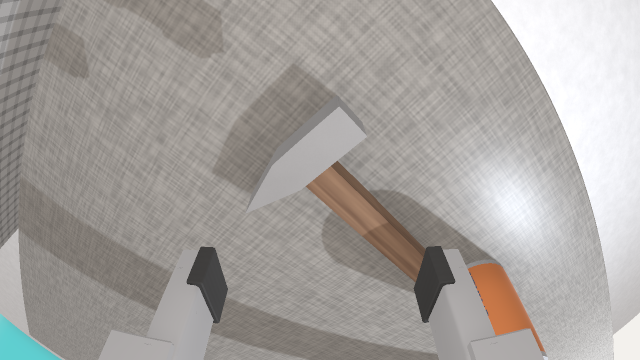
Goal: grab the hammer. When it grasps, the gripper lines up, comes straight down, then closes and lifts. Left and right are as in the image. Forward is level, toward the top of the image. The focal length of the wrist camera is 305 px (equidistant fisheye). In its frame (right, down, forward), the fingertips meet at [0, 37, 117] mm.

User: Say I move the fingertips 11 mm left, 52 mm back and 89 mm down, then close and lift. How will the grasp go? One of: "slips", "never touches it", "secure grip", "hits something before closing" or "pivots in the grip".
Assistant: hits something before closing
